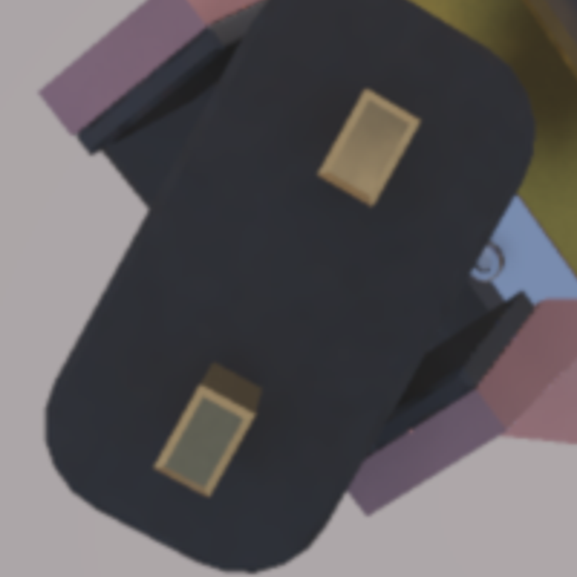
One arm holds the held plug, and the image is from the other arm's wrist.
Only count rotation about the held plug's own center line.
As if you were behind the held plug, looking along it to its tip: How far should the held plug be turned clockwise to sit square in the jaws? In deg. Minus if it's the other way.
-23.7
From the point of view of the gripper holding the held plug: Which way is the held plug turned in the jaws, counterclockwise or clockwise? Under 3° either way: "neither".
Clockwise
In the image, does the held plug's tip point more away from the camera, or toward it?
Toward
